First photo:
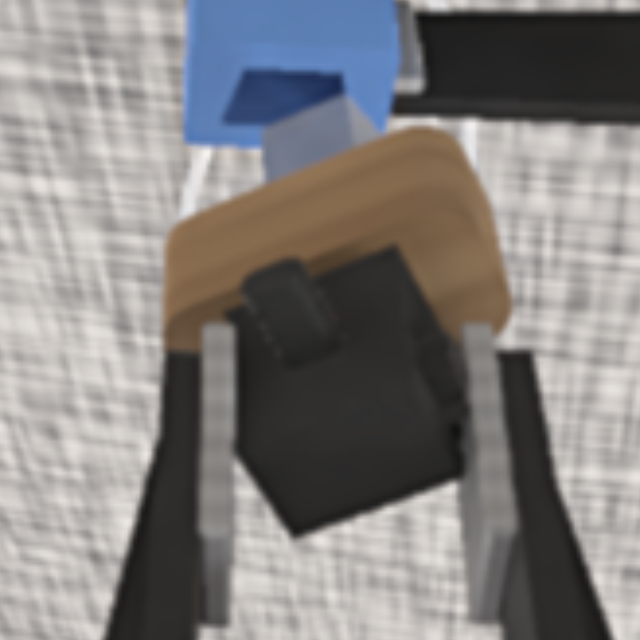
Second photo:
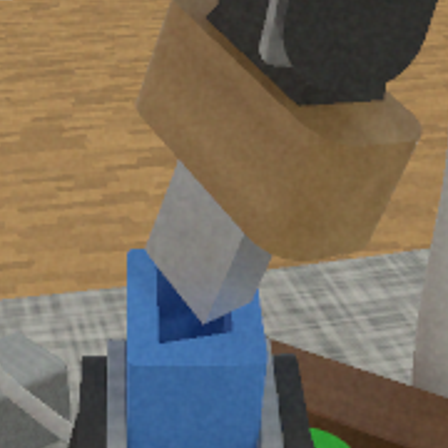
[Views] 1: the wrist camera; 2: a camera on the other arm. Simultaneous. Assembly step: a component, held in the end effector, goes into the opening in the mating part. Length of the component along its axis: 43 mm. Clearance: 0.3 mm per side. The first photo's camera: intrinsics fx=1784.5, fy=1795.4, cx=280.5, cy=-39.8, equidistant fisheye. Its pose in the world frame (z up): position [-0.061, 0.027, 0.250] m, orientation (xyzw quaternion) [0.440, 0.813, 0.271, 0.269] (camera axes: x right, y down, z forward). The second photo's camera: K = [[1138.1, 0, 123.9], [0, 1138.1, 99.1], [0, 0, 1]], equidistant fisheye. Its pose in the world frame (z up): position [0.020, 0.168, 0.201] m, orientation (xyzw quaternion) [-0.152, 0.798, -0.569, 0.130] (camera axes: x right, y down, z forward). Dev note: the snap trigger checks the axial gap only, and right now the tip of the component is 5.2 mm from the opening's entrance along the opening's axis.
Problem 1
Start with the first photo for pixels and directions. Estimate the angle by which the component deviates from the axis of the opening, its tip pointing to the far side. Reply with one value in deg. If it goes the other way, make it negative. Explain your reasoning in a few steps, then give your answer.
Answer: If it were straight, the component would be seen about 49° from end-on
It's seen about 33° from end-on
Its tail end leans 49 - 33 = 16° to the near side, so its tip points to the far side
So: 16
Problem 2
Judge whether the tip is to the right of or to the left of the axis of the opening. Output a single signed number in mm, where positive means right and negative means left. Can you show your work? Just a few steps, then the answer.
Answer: Tip at (320,140), opening at (289,99)
Gap along the axis ≈ 5.2 mm
Pushed straight in, it lands at (317,97)
Its miss has a component of 28.6 px right
Scale that way ≈ 10.79 px/mm
Offset = 28.6 / 10.79 = 2.7 mm
So: 2.7
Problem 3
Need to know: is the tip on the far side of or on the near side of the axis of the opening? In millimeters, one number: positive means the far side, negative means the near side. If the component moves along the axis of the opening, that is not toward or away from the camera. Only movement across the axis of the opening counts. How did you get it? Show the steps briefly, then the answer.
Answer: The first photo: tip at (320,140), opening at (289,99)
The second photo: tip at (200,283), opening at (193,303)
Let g be the gap along the axis, d the offset away from the first photo's camera, and s the offset to the right in the first photo
s ≈ 2.6 mm
In the first photo it looks 3.8 mm out along the axis: 0.74 g + 0.68 d - 0.01 s = 3.8
In the second photo it looks 0.6 mm across the axis (right is positive): -0.98 d + 0.22 s = 0.6
Solving: g = 5.2 mm, d = 0.0 mm
So: 0.0
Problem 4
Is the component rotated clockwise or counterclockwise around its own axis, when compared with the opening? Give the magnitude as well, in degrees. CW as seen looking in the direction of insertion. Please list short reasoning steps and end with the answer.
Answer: Across its tip, its midline runs from (266,162) to (374,117)
Matched to the opening, that would run from (260,136) to (379,143)
So it's rolled about 30° counterclockwise
So: counterclockwise, 30 deg
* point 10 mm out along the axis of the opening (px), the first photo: (292,182)
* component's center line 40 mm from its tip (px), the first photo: (346,437)
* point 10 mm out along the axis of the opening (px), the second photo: (197,230)
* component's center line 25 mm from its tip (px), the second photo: (285,78)
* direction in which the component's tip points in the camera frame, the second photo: [-0.28, 0.83, 0.48]
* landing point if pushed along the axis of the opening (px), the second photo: (198,320)
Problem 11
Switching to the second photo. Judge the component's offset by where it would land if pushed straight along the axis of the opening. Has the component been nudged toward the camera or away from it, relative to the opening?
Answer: Toward it
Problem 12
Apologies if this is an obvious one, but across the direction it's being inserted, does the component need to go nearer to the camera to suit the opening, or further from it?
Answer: further
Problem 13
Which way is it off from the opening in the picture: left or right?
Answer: Right
